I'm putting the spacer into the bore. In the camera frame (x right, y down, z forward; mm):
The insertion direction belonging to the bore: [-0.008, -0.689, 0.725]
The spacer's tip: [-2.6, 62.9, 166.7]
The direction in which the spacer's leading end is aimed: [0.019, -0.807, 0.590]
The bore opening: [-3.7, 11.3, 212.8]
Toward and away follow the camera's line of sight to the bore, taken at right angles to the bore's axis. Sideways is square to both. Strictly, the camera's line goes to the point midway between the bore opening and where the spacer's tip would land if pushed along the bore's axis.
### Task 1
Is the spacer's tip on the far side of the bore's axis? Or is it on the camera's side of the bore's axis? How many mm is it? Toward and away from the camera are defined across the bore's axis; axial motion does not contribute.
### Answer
6 mm to the far side
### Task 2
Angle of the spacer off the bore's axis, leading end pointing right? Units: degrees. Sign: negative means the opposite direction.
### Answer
1
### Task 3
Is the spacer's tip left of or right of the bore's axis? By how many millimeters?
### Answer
1 mm right
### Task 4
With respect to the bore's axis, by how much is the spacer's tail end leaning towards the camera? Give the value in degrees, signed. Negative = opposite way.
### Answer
-10
